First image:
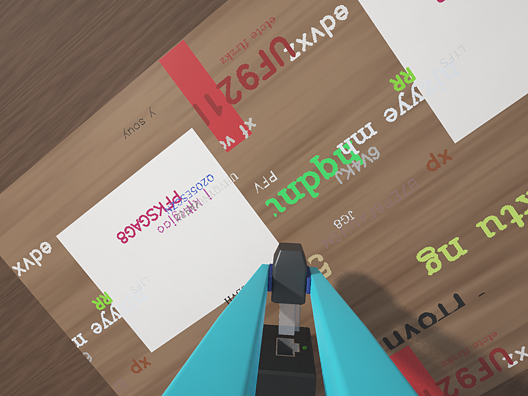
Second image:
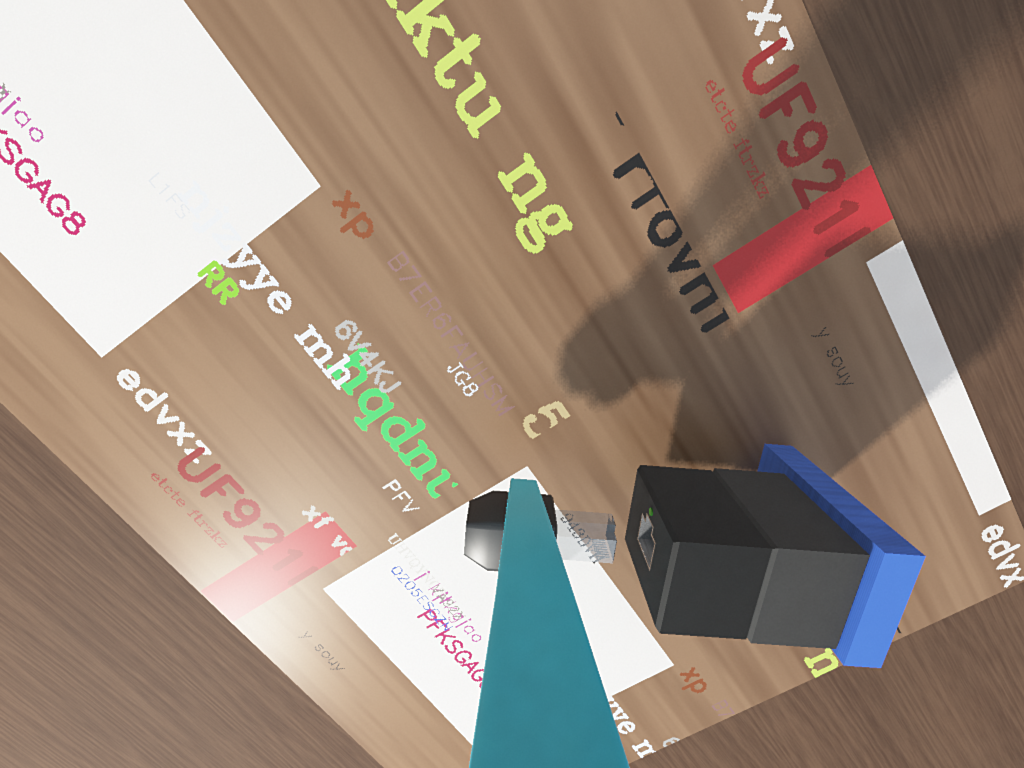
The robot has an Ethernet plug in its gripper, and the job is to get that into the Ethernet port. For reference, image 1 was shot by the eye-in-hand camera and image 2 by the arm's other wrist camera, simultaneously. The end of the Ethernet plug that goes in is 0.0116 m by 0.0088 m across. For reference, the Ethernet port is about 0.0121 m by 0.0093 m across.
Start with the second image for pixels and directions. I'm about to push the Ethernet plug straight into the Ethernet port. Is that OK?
Yes. It's lined up and straight, so guide it straight in.
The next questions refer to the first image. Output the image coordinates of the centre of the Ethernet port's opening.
x=285, y=346
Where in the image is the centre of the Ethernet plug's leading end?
x=286, y=327
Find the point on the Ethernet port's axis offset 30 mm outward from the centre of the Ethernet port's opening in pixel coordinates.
x=288, y=282
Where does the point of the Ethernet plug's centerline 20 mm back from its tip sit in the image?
x=288, y=284
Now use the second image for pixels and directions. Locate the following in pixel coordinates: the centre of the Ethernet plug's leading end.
x=611, y=537
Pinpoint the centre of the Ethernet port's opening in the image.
x=646, y=540
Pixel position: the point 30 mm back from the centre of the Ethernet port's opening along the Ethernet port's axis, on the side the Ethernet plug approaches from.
x=528, y=532
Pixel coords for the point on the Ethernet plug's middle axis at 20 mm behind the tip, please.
x=532, y=532
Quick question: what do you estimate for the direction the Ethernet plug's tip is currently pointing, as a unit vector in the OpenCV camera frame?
[1.00, 0.08, 0.03]
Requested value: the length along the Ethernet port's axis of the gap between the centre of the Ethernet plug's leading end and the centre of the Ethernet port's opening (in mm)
9.0
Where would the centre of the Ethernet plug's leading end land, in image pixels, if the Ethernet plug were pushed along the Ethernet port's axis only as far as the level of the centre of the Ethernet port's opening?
x=645, y=540
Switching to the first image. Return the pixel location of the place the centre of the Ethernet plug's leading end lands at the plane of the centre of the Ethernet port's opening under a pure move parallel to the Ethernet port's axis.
x=285, y=346
